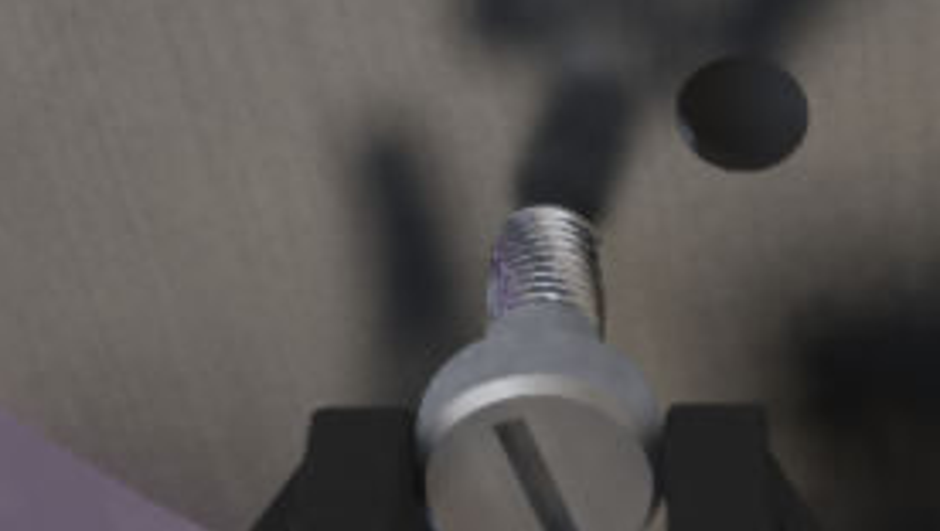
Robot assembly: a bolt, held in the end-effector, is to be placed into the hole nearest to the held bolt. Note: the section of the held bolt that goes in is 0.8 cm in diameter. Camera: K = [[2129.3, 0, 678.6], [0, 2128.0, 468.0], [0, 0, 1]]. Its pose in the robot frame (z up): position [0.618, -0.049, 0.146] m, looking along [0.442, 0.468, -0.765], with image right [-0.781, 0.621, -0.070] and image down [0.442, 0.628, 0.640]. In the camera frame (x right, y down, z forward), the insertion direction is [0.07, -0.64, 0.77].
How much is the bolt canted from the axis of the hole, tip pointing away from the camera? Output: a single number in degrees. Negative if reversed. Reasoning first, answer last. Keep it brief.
If it were straight, the bolt would be seen about 35° from end-on
It's seen about 31° from end-on
Its rear end leans 35 - 31 = 4° toward the camera, so its tip points away from the camera
Answer: 4

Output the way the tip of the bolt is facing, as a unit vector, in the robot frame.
[0.11, -0.02, -0.99]

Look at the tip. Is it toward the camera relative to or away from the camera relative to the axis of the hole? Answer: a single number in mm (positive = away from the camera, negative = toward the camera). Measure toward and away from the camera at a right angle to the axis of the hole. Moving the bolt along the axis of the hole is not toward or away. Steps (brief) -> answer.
Tip at (547, 251), hole at (742, 115)
Gap along the axis ≈ 3.3 mm
Pushed straight in, it lands at (553, 225)
Its miss has a component of 138.5 px away from the camera
Scale that way ≈ 12.25 px/mm
Offset = 138.5 / 12.25 = 11.3 mm
Answer: 11.3

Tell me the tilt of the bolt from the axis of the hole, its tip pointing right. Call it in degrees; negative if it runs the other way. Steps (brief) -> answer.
Tip at (547, 251)
20 mm back along its center line: (541, 418)
If it were straight, that would be at (510, 430)
The difference has a component of 29.7 px right
At about 16.0 px/mm, that's 29.7 / 16.0 = 1.9 mm
Its rear end leans asin(1.9 / 20) = 5° that way, so its tip points left
Answer: -5

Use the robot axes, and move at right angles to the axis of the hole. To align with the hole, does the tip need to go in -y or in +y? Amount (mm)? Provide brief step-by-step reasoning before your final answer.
Move right ≈ 11.8 mm, along [-0.69, 0.73, 0.00]
Move away from the camera ≈ -11.3 mm, along [0.73, 0.69, 0.00]
y: 11.8 × 0.73 + -11.3 × 0.69 = 0.8 mm
Answer: 0.8 mm +y

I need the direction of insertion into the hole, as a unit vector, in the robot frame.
[0.00, 0.00, -1.00]

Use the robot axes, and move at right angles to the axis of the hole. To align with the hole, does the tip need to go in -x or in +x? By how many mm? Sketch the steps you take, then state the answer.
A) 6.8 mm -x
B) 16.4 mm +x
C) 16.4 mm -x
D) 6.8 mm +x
Move right ≈ 11.8 mm, along [-0.69, 0.73, 0.00]
Move away from the camera ≈ -11.3 mm, along [0.73, 0.69, 0.00]
x: 11.8 × -0.69 + -11.3 × 0.73 = -16.4 mm
Answer: C

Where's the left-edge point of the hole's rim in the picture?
(676, 104)

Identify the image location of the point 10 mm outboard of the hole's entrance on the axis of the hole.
(734, 194)

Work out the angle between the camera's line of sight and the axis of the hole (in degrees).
31

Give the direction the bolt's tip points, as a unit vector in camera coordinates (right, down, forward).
[-0.03, -0.60, 0.80]
